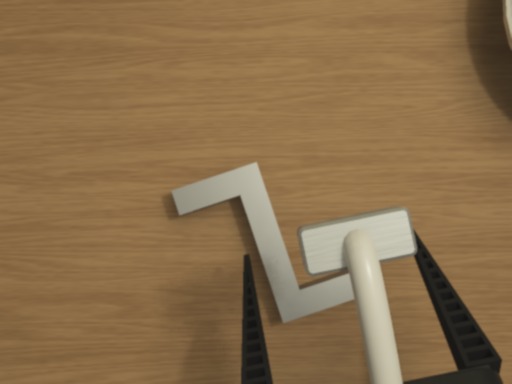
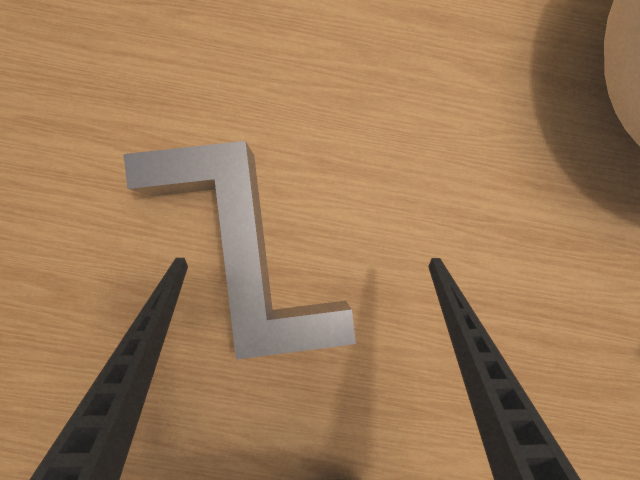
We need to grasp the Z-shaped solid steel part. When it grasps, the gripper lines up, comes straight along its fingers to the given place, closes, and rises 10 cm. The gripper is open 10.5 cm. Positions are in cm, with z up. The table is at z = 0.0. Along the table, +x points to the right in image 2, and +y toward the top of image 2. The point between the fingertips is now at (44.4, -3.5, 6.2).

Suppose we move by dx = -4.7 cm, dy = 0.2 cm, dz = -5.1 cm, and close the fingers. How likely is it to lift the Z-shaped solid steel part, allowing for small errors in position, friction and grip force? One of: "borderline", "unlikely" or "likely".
likely

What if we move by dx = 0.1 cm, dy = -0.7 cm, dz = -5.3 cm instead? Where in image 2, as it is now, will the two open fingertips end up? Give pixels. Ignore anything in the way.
(223, 269) and (398, 269)

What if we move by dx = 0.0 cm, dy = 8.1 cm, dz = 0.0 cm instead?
(187, 72) and (429, 76)
